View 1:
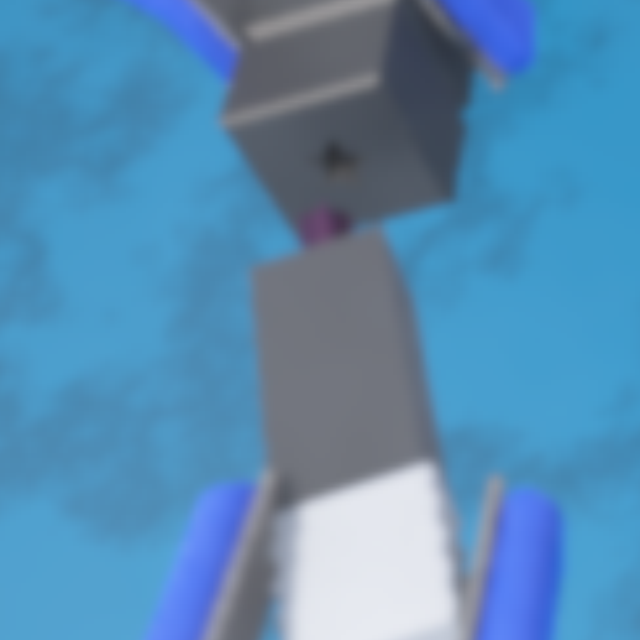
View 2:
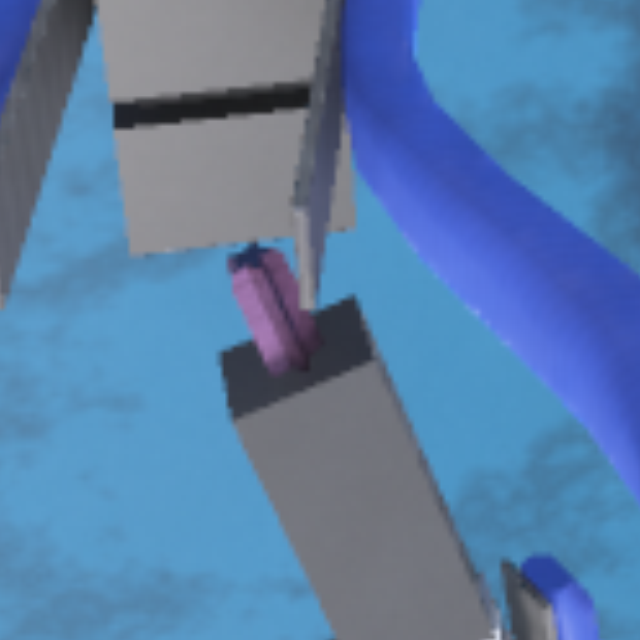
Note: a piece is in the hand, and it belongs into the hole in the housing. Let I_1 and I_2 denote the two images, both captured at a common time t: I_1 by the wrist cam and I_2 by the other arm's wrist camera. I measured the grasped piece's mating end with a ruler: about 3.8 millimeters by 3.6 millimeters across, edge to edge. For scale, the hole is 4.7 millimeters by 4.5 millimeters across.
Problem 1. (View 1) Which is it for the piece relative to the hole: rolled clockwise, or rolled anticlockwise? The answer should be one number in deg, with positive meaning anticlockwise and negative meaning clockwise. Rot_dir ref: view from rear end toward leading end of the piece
-6

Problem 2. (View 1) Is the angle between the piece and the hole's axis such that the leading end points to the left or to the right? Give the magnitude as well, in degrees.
11° left

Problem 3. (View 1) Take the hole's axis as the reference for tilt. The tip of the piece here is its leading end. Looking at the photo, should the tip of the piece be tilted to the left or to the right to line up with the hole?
To the right.

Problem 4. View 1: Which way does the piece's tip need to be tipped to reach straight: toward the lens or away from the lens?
Toward the lens, by 12°.
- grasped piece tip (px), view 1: (324, 218)
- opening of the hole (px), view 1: (337, 165)
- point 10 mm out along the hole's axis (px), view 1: (316, 258)
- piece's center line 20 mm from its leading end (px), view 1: (346, 388)
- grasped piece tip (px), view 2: (249, 257)
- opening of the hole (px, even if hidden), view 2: (241, 178)
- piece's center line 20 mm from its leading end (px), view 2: (355, 489)
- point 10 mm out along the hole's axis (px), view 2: (254, 306)
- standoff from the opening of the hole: 5.9 mm
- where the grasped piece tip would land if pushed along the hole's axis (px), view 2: (241, 179)
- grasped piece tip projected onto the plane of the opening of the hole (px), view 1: (336, 164)

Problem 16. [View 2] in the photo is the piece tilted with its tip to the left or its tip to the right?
left
